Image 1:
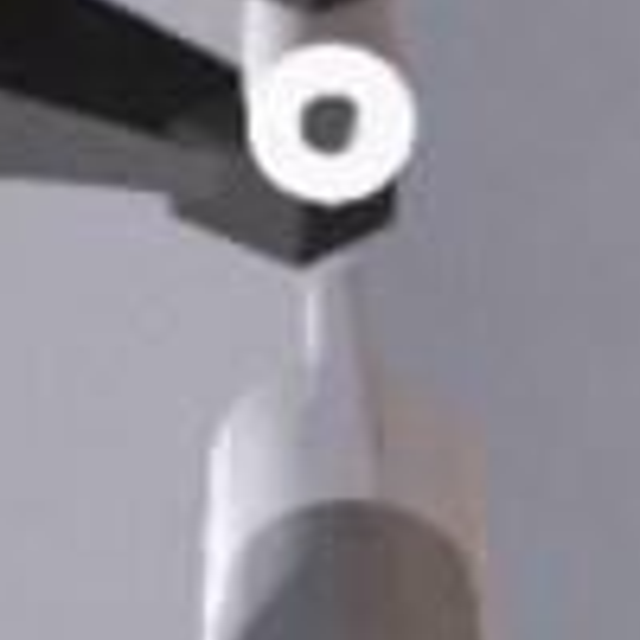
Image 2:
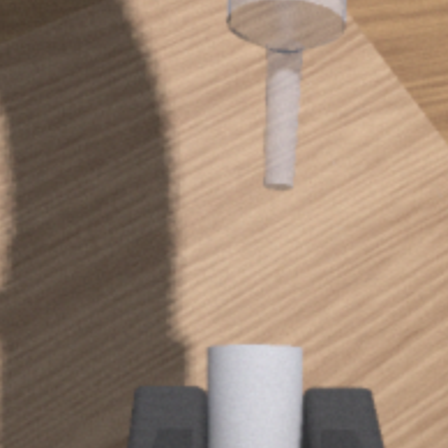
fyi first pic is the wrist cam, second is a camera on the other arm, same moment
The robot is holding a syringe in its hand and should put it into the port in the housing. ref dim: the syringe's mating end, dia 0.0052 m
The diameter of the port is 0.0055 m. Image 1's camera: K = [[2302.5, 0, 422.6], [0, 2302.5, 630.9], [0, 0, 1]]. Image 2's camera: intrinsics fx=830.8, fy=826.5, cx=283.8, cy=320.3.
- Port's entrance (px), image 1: (331, 124)
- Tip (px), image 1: (337, 291)
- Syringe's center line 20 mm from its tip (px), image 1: (342, 442)
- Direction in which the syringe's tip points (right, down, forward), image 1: [-0.04, -0.61, 0.79]
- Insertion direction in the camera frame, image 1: [-0.07, -0.58, 0.81]
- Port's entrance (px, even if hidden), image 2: (254, 348)
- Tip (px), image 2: (278, 186)
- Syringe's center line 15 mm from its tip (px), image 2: (283, 83)
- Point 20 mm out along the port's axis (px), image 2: (256, 205)
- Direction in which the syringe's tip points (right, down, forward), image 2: [-0.05, 1.00, -0.08]
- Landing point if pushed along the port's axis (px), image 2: (277, 348)
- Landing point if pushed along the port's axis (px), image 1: (326, 160)

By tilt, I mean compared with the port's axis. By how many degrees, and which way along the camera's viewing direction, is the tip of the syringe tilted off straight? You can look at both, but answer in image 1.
2.0° toward the camera

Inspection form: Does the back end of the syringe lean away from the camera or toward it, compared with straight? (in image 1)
The back end leans 2.0° away from the camera.

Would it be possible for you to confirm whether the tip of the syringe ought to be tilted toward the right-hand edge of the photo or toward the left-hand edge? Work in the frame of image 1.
It ought to be tilted toward the left-hand edge.

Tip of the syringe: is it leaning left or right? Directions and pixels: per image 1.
Right.

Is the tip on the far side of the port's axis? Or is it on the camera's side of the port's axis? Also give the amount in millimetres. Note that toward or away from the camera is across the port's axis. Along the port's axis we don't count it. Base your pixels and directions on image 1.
3 mm to the far side

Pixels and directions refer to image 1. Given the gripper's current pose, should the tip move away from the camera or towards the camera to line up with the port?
Towards

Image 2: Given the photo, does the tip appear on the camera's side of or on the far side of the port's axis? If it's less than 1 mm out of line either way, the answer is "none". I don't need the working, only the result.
none
